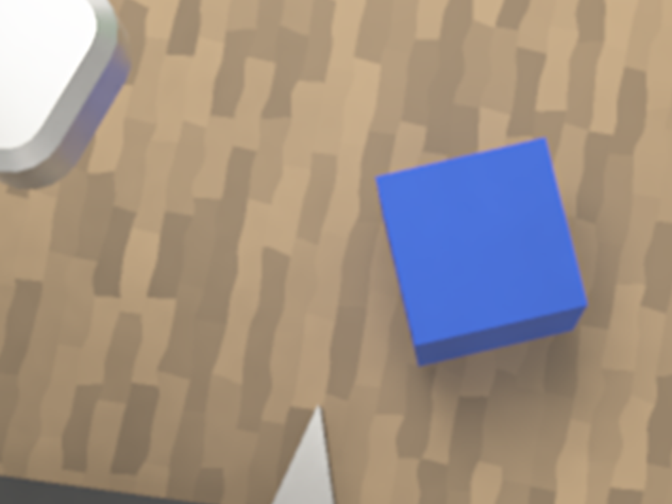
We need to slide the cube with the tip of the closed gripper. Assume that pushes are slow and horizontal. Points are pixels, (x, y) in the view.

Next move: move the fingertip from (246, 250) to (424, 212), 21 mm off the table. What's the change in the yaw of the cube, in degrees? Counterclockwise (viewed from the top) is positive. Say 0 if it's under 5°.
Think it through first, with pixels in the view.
In the view, it goes mostly right.
The center of mass is at (478, 257).
The push's line passes above the center of mass.
Pushing right, above the center of mass, turns it clockwise.
Answer: -25
